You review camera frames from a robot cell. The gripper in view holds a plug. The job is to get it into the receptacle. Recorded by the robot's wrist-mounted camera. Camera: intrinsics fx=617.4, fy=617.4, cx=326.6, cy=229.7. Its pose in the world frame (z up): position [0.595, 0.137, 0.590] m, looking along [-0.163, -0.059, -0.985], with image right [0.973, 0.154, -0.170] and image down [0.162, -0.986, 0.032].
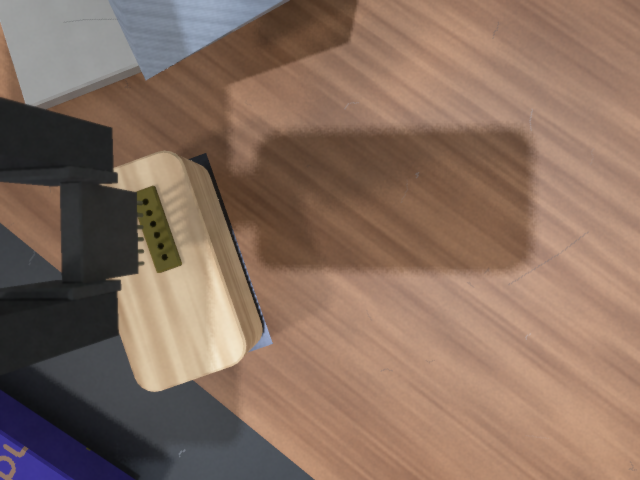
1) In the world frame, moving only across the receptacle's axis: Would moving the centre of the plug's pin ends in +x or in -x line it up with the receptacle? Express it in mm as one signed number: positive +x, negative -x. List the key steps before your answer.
Move down in the image ≈ -0.9 mm, along [0.14, -0.99, 0.05]
Move away from the camera ≈ -1.8 mm, along [-0.98, -0.13, 0.12]
x: -0.9 × 0.14 + -1.8 × -0.98 = 1.6 mm
So: 1.6
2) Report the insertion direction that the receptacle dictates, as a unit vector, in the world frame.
[-0.11, -0.06, -0.99]
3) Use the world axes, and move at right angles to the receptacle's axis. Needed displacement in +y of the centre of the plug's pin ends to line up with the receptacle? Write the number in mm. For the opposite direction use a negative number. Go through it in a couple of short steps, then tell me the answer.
Move down in the image ≈ -0.9 mm, along [0.14, -0.99, 0.05]
Move away from the camera ≈ -1.8 mm, along [-0.98, -0.13, 0.12]
y: -0.9 × -0.99 + -1.8 × -0.13 = 1.1 mm
So: 1.1
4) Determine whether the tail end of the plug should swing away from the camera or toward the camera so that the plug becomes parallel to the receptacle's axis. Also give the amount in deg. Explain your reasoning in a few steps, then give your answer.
If it were straight, the plug would be seen about 20° from end-on
It's seen about 20° from end-on
Its tail end leans 20 - 20 = 0°
So: 0 deg
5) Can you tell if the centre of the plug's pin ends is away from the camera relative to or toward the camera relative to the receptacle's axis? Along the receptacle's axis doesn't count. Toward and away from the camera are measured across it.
away
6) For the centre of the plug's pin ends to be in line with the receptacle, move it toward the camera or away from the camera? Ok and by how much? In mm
toward, 1.8 mm
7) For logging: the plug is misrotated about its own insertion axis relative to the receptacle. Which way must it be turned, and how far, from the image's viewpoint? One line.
counterclockwise 18 degrees
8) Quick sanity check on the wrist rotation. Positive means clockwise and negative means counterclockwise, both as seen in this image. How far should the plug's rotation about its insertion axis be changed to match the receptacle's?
-18°
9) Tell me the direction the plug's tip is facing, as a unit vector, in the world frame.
[-0.11, -0.06, -0.99]
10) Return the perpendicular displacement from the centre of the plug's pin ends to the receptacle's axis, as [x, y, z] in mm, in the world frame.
[1.6, 1.1, -0.3]
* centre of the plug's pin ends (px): (141,233)
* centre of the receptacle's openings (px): (154,229)
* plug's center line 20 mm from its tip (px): (102,232)
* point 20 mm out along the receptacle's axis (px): (118,228)
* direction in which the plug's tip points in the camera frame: [0.05, 0.01, 1.00]
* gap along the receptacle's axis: 3.2 mm
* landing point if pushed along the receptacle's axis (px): (146,233)
